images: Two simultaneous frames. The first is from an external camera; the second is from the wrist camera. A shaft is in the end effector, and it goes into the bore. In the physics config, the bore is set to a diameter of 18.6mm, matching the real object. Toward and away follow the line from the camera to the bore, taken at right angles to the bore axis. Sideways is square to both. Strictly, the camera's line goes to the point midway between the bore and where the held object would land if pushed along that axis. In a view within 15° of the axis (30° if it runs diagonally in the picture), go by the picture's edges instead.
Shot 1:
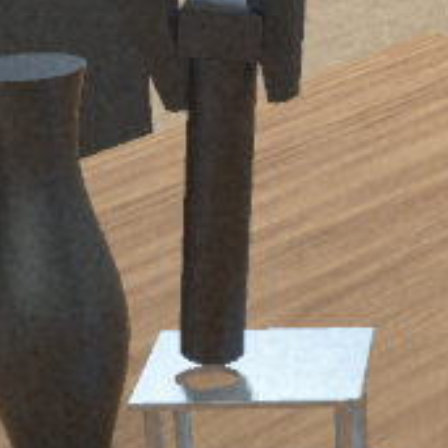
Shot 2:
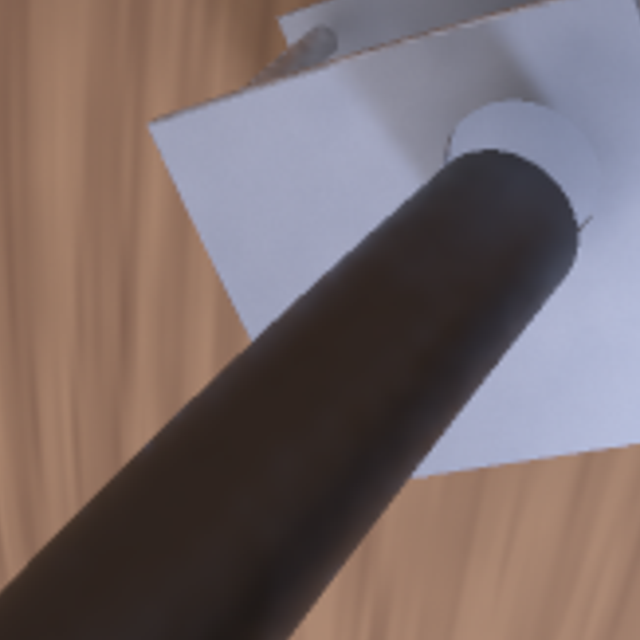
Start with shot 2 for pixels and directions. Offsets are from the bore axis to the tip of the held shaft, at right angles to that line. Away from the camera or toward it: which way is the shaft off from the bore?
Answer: away
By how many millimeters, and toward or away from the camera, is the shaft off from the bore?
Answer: 2.8 mm away from the camera.
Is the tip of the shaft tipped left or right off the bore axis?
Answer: right
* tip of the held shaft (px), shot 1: (211, 353)
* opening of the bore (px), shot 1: (207, 377)
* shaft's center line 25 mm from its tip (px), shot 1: (214, 271)
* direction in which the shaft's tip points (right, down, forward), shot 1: [-0.07, 0.92, 0.40]
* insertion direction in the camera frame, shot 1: [0.04, 0.94, 0.33]
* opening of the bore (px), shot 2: (520, 176)
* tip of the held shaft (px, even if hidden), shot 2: (504, 223)
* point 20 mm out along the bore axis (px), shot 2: (470, 259)
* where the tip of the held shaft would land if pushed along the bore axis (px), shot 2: (517, 199)
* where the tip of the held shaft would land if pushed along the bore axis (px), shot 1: (213, 373)
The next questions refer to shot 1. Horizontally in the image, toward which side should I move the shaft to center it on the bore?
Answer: The left.
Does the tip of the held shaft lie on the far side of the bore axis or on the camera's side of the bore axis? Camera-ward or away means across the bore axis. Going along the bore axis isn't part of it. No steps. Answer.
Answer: far side
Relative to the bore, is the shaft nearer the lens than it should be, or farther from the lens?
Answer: Farther
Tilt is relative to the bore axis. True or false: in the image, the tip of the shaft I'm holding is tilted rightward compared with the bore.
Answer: False
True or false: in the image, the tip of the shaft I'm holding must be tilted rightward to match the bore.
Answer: True
